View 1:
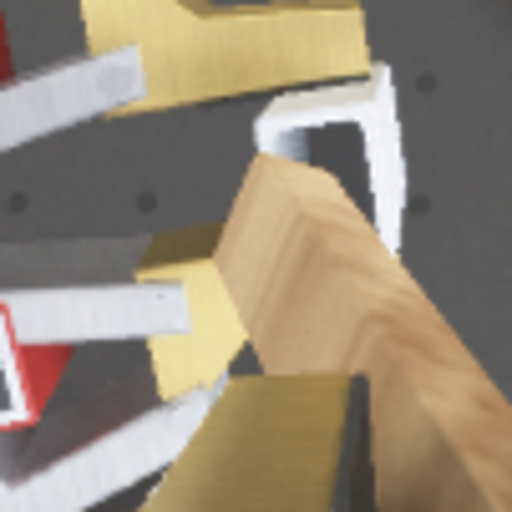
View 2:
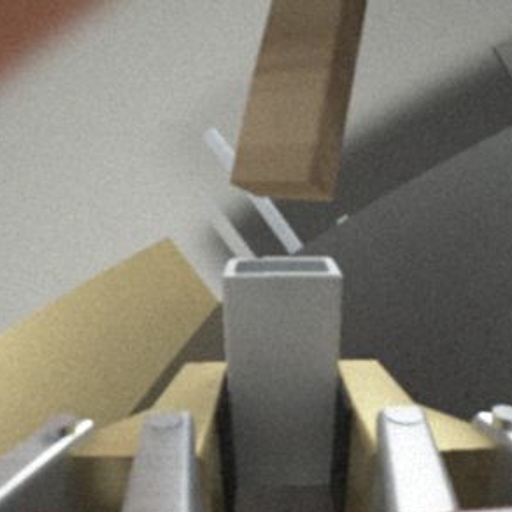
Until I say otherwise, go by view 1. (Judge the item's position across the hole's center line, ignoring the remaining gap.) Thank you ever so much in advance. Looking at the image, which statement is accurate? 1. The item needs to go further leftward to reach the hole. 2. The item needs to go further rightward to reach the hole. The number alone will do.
2

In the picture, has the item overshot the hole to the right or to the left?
It has overshot to the left.

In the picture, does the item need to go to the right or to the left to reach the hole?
It needs to go to the right.

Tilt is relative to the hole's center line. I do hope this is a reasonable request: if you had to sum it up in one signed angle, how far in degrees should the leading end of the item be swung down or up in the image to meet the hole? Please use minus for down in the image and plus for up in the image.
-9°

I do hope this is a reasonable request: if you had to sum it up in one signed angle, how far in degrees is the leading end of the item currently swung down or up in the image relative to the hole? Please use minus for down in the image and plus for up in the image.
+9°

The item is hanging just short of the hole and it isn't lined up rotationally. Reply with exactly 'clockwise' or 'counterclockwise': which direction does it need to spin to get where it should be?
counterclockwise

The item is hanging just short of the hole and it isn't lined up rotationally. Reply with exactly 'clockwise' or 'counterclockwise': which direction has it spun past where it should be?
clockwise

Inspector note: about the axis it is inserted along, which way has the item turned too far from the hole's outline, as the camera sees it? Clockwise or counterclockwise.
clockwise

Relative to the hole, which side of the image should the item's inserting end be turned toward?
Right

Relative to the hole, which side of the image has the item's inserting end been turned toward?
Left
